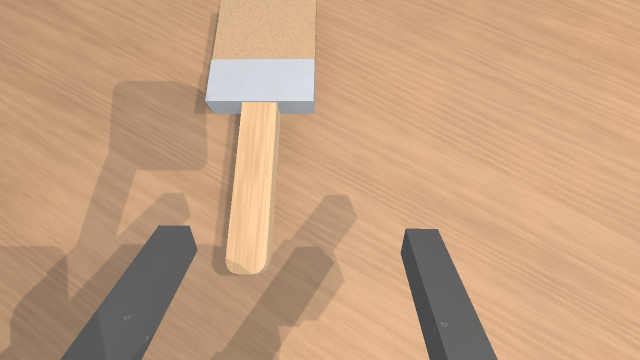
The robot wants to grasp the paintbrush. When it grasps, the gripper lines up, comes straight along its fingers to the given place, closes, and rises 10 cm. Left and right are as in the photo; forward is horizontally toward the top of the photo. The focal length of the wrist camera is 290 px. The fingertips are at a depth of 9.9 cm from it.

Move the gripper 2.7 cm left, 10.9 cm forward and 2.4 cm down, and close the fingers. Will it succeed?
No

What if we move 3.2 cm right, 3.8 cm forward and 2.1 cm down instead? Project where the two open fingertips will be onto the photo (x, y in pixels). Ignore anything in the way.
(296, 154) and (454, 156)

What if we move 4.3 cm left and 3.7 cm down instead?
(138, 244) and (289, 247)

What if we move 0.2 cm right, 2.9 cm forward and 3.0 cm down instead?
(234, 180) and (384, 182)

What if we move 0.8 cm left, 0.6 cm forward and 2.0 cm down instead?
(199, 226) and (370, 229)

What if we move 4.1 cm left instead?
(78, 236) and (281, 238)

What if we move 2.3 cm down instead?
(219, 241) and (388, 244)

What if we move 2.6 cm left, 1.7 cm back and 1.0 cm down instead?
(128, 287) and (324, 290)
